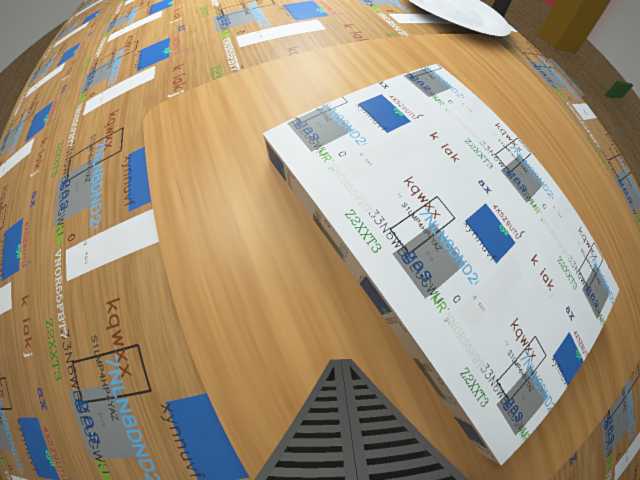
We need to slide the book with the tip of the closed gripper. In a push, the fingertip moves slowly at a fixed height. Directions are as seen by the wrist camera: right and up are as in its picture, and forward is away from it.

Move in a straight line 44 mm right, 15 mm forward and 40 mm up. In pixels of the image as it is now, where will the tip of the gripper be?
(430, 276)

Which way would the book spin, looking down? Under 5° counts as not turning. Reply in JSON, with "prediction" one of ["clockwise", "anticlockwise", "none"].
{"prediction": "none"}
